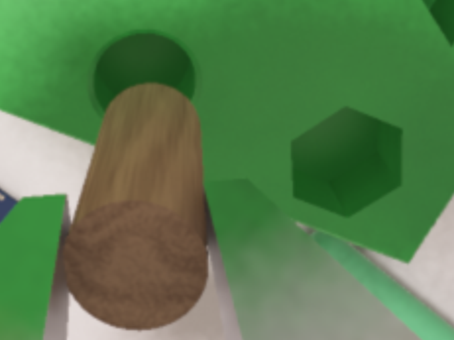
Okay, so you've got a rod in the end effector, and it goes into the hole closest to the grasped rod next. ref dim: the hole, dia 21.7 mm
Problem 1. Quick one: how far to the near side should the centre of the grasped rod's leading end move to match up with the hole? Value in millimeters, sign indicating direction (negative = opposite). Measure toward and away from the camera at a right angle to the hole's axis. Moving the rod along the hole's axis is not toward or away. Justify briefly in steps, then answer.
Tip at [151, 130], hole at [144, 84]
Gap along the axis ≈ 10.9 mm
Pushed straight in, it lands at [149, 108]
Its miss has a component of 25.0 px to the far side
Scale that way ≈ 4.39 px/mm
Offset = 25.0 / 4.39 = 5.7 mm
Answer: 5.7
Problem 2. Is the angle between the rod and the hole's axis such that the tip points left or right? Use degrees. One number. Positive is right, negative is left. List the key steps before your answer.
Tip at [151, 130]
50 mm back along its center line: [135, 259]
If it were straight, that would be at [167, 284]
The difference has a component of 29.1 px left
At about 7.35 px/mm, that's 29.1 / 7.35 = 4.0 mm
Its back end leans asin(4.0 / 50) = 5° that way, so its tip points right
Answer: 5
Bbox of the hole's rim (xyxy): [92, 34, 196, 131]
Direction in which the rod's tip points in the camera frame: [0.08, -0.29, 0.95]
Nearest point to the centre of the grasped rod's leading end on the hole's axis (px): [146, 104]
